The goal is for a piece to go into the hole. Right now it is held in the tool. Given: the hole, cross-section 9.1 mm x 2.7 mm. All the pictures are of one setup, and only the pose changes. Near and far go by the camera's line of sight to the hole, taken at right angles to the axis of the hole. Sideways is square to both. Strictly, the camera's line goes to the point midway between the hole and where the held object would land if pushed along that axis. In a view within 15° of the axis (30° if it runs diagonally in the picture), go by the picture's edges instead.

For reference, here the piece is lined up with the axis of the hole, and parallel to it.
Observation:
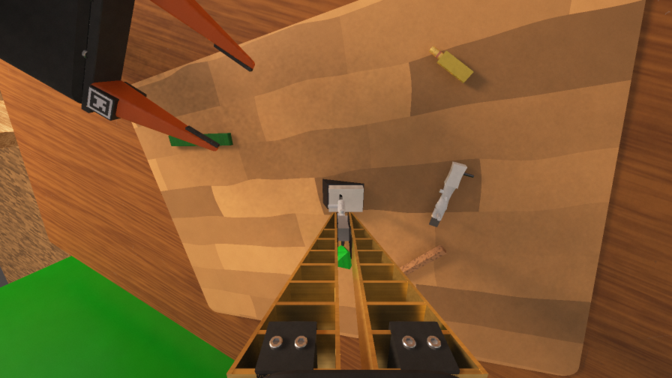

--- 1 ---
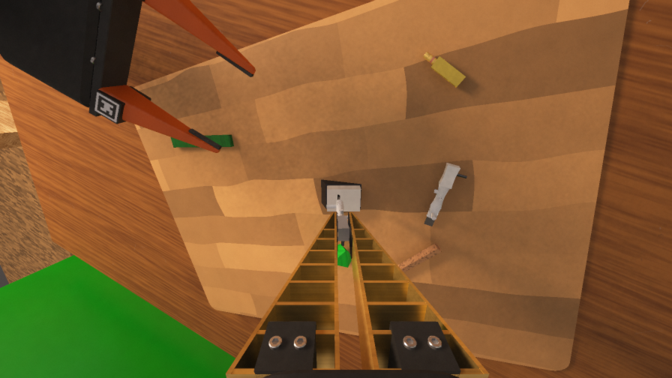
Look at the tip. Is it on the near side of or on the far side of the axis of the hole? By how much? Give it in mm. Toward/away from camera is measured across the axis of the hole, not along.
2.8 mm to the near side
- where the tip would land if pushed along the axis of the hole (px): (338, 196)

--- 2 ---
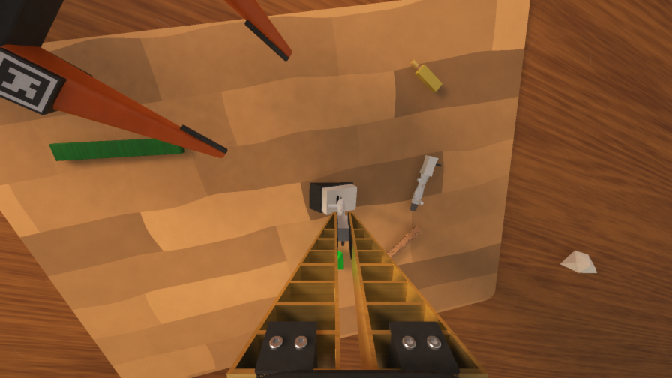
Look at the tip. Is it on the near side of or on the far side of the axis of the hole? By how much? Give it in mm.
1.1 mm to the far side
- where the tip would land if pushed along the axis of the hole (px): (339, 198)

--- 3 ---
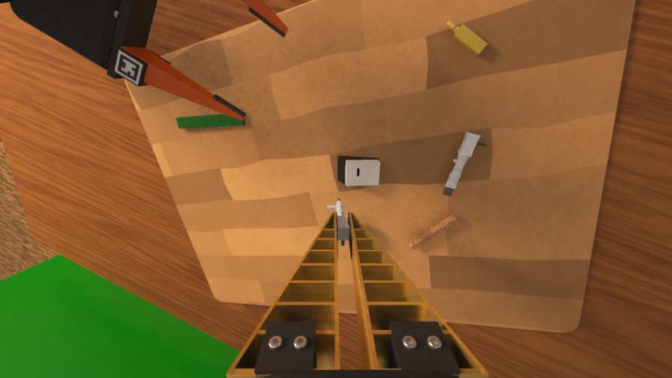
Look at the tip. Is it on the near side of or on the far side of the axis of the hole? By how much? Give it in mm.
15.4 mm to the far side
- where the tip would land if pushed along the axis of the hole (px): (337, 194)

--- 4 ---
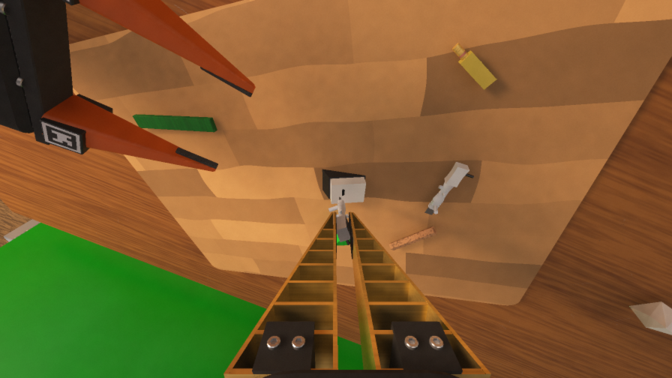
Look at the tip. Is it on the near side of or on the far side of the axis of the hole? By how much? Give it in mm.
0.7 mm to the far side
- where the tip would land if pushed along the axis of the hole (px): (339, 193)

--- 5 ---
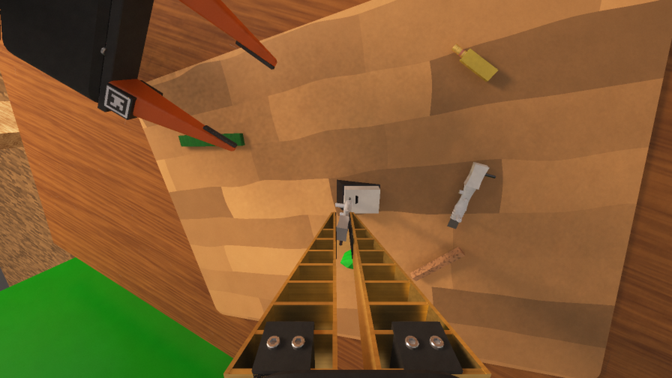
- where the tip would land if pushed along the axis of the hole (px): (349, 200)
